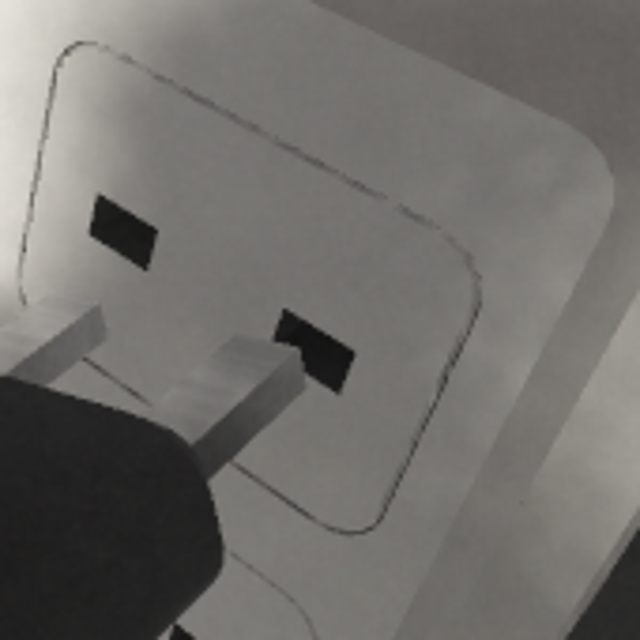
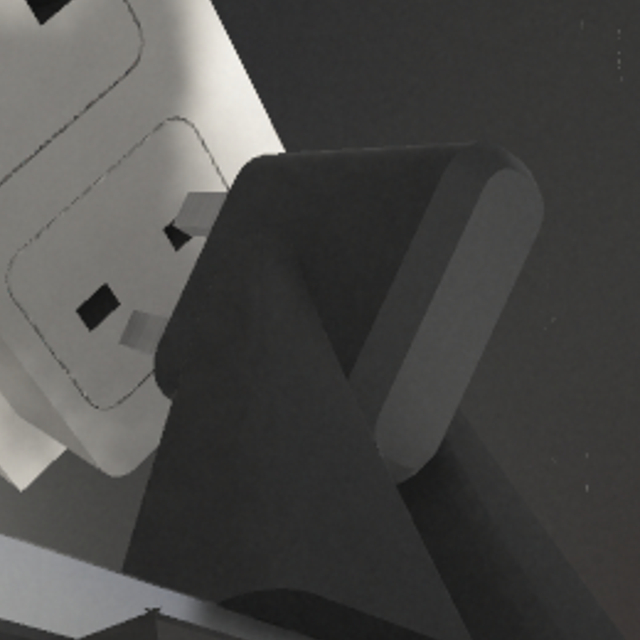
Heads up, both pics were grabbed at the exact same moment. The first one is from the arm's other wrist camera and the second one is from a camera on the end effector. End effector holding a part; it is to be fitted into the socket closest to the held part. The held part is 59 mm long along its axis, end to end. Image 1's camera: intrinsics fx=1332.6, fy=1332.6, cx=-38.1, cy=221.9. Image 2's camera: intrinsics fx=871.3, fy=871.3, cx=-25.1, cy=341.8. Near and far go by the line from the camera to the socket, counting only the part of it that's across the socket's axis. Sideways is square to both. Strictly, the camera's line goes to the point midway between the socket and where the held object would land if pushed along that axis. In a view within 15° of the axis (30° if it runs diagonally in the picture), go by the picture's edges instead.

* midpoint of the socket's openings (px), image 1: [212, 289]
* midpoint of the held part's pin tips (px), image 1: [172, 333]
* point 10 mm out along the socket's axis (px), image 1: [149, 334]
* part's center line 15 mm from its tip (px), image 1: [66, 420]
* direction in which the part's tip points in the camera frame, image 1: [0.69, -0.44, 0.57]
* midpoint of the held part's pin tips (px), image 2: [160, 272]
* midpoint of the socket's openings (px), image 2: [141, 266]
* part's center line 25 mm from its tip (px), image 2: [255, 287]
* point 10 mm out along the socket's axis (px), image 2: [175, 275]
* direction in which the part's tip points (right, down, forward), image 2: [-0.35, -0.16, 0.92]
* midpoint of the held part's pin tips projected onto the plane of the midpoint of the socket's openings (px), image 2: [136, 266]
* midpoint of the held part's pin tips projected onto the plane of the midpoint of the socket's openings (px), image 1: [217, 300]
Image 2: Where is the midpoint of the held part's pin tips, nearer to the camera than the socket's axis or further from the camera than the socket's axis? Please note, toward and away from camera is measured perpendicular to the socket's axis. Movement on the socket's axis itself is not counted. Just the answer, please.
nearer
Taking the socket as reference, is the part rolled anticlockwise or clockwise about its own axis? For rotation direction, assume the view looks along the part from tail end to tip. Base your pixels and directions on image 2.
anticlockwise
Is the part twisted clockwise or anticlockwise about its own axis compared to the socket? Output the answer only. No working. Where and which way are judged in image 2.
anticlockwise
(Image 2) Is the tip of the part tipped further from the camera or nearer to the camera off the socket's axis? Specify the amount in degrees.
further, 3.8°
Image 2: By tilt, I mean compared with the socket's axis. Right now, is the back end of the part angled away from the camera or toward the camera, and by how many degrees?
Toward the camera, 3.8 degrees
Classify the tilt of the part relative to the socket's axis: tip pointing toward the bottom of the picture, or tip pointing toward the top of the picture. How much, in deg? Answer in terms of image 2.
down, 2.7°
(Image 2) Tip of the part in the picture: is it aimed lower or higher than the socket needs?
lower
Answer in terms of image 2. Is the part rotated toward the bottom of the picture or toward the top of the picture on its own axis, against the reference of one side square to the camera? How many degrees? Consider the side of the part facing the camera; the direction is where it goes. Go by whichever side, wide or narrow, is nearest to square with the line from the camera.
up, 17.1°
